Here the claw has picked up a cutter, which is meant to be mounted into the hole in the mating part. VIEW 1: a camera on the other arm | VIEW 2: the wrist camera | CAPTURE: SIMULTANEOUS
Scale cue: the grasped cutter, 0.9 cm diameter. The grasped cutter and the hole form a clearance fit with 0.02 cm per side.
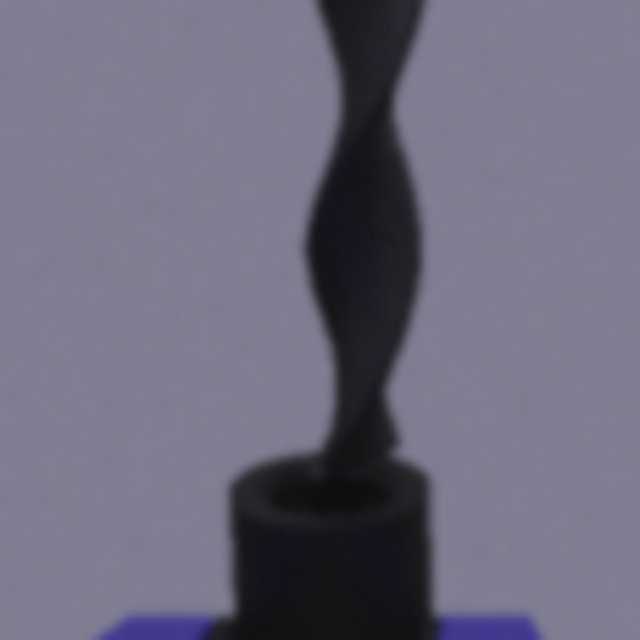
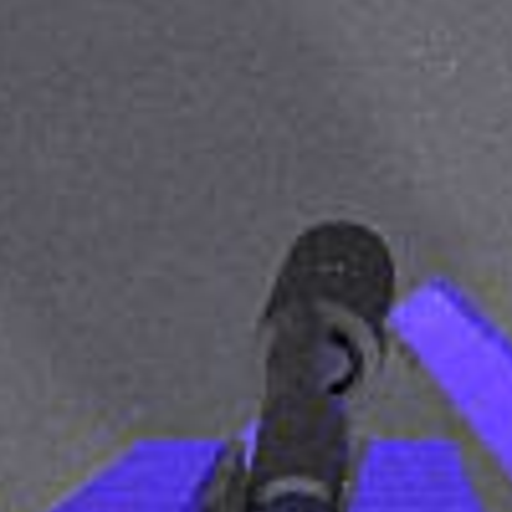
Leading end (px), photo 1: x=359, y=453
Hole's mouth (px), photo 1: x=329, y=487
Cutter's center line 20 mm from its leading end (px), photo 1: x=364, y=206
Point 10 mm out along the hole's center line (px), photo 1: x=325, y=364
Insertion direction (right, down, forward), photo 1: [0.00, 0.94, 0.33]
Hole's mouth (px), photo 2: x=314, y=367
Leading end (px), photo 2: x=312, y=341
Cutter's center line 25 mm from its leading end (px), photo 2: x=308, y=394
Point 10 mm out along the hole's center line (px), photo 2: x=308, y=389
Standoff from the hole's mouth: 1.8 mm
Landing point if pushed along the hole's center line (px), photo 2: x=313, y=338
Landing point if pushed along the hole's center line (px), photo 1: x=360, y=474
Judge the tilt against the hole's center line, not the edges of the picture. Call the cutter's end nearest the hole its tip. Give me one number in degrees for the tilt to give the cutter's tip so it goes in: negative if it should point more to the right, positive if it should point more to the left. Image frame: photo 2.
-3°
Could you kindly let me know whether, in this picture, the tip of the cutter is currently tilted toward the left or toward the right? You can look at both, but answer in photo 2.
The tip is tilted toward the left.
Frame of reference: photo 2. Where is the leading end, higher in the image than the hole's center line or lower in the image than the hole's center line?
Higher
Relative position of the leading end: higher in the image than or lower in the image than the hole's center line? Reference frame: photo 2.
Higher
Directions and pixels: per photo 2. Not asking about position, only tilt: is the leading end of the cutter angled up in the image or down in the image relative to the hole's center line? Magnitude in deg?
1° down
